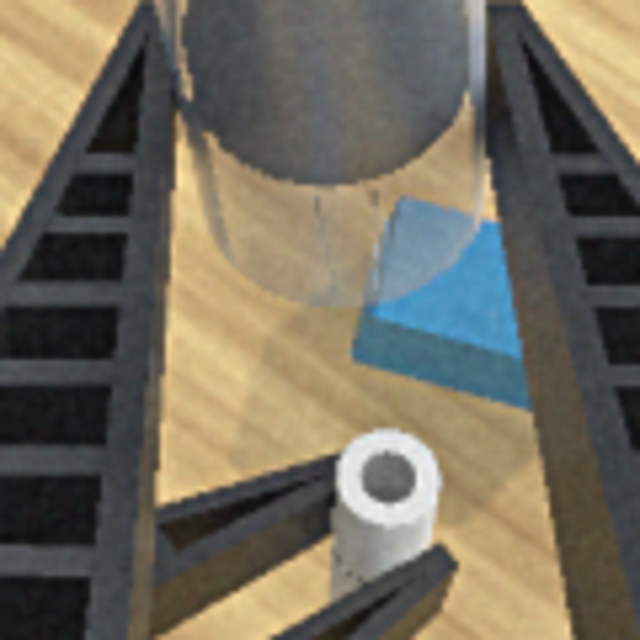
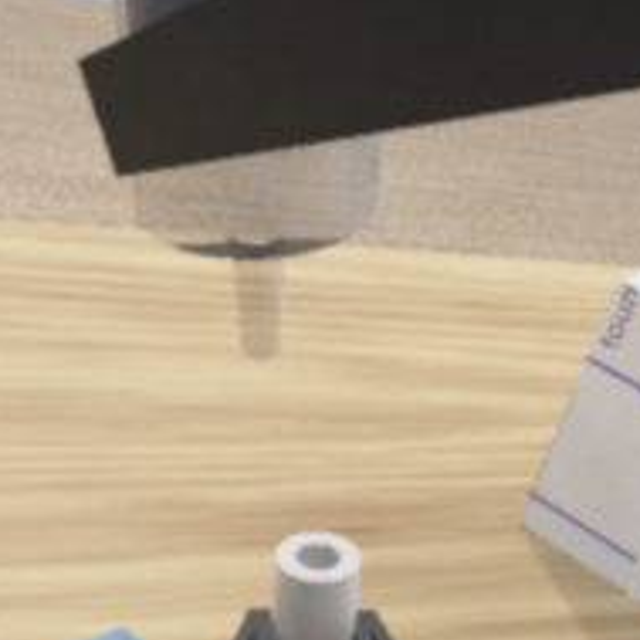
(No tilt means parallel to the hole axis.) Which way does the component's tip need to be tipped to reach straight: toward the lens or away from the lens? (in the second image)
Toward the lens, by 5°.
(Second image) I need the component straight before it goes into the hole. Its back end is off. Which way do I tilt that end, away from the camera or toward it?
Away from the camera.
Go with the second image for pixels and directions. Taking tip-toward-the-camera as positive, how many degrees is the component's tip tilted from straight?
-5 degrees
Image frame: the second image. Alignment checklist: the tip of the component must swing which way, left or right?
left
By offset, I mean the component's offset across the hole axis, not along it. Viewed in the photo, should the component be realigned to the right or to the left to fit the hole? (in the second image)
Right
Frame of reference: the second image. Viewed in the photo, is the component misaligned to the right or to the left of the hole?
Left
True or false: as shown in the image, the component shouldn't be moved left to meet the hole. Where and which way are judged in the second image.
True
